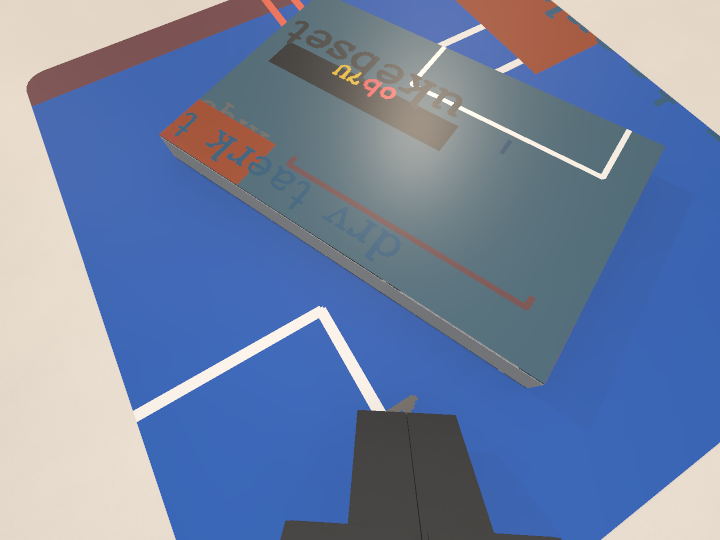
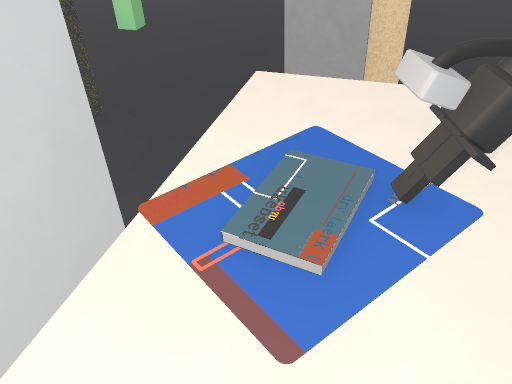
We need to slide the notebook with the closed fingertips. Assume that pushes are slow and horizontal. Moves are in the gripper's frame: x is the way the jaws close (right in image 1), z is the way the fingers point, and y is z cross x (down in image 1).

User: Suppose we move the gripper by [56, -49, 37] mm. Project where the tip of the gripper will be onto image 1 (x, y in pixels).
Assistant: [578, 231]

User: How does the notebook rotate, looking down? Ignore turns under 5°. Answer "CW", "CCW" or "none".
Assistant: CCW

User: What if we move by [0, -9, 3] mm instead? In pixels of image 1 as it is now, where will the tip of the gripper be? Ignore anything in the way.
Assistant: [406, 391]
